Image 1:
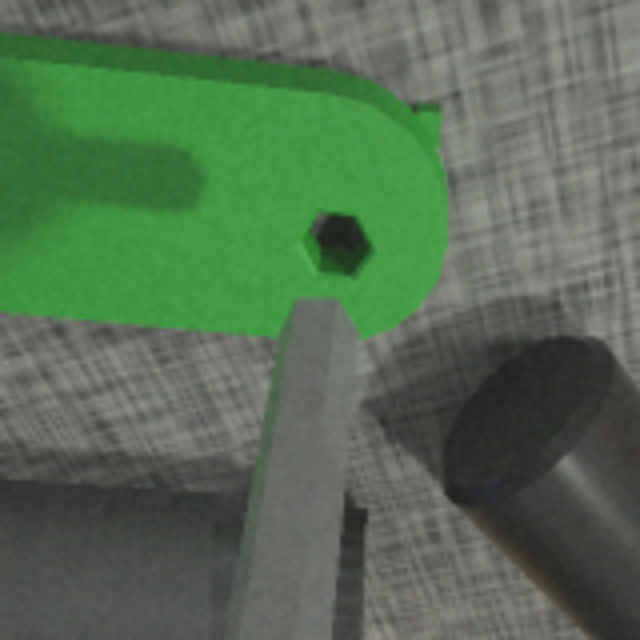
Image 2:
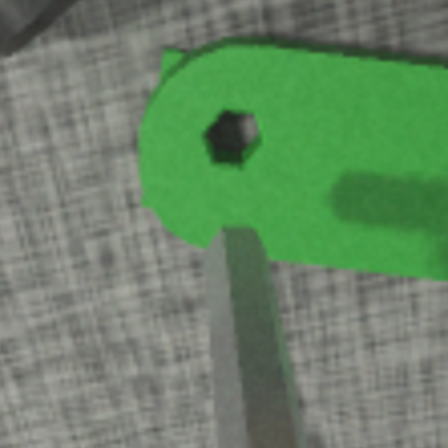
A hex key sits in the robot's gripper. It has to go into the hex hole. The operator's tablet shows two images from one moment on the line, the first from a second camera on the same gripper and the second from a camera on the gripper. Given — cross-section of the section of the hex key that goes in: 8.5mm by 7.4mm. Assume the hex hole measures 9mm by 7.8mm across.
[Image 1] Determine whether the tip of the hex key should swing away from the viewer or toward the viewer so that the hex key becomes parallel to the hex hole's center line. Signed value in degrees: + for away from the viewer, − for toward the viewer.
0
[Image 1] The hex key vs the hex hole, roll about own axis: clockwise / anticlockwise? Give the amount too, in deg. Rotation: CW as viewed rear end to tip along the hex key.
5° anticlockwise
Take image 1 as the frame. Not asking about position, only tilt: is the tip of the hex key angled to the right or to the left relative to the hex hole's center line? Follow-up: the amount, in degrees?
0°
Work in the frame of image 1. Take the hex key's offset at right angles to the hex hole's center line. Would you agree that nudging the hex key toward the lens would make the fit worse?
Yes
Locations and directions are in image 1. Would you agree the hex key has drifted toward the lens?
Yes
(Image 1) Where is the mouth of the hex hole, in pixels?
[335, 247]
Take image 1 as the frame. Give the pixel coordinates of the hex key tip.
[320, 329]
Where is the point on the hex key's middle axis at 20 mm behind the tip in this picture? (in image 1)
[304, 441]
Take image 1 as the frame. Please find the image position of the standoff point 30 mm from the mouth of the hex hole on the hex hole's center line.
[319, 377]
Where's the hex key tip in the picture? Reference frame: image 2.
[235, 252]
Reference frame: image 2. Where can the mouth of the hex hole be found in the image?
[234, 139]
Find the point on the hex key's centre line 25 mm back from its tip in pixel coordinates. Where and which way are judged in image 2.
[246, 332]
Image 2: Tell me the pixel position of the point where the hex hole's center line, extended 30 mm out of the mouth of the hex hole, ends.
[244, 203]
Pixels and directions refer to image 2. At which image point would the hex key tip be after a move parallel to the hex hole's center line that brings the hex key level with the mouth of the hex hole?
[226, 180]
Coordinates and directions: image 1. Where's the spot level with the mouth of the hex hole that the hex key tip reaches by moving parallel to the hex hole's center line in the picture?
[336, 197]
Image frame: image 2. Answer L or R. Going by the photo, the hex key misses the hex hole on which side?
L
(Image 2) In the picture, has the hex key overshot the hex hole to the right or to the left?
It has overshot to the left.
